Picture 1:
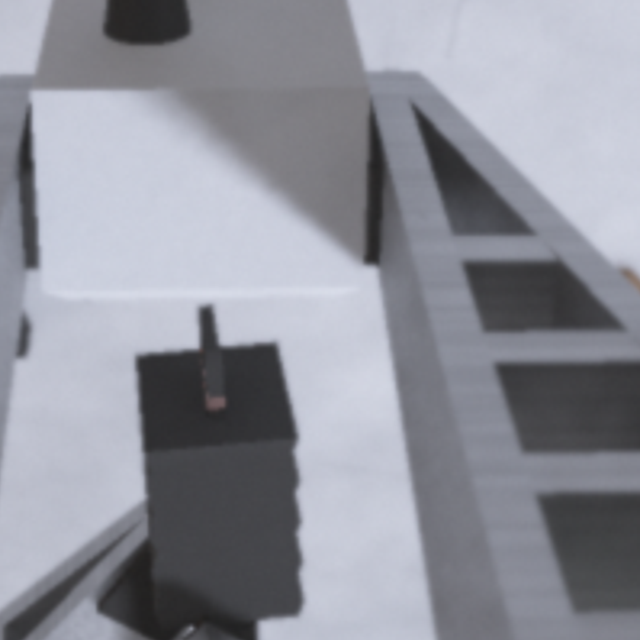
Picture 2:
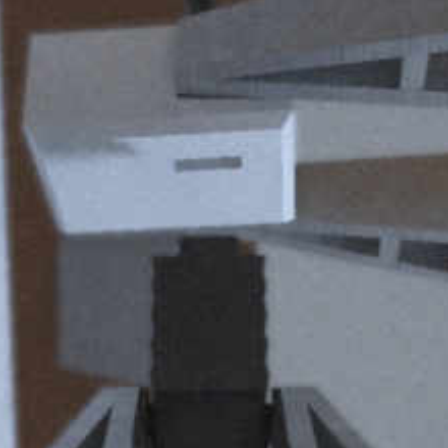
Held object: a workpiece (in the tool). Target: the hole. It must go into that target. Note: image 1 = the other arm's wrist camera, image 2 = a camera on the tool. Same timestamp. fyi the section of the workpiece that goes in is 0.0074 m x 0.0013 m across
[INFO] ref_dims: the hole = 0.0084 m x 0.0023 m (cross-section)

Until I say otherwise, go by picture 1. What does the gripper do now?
Tilt the workpiece's rear end 2.5 degrees to the left, pivoting on its leading end. Twist it 4.2 degrees anticlockwise, as seen from its rear end. Shift the workpiece 4 mm to the left. Then push it straight in.
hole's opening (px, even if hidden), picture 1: x=152, y=234
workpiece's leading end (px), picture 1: x=209, y=326
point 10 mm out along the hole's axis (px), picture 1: x=155, y=351
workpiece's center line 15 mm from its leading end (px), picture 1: x=218, y=490
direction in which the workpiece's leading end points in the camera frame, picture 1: [-0.05, -0.91, -0.41]
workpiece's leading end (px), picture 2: x=208, y=237
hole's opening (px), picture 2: x=207, y=164
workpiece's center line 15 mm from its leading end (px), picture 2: x=209, y=346
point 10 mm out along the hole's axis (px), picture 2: x=208, y=231
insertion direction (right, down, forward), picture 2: [0.00, -0.90, 0.43]
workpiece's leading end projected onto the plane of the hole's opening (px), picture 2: x=208, y=184
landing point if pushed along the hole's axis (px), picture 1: x=208, y=231
